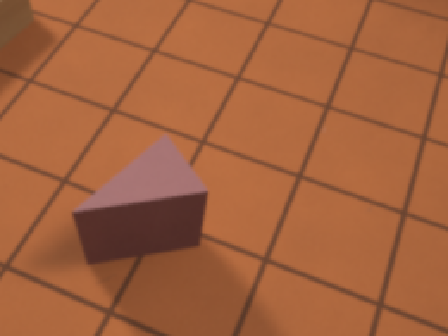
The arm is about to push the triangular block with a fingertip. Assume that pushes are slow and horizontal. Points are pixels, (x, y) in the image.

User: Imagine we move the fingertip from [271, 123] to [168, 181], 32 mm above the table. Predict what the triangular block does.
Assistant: It slides along with almost no turn.
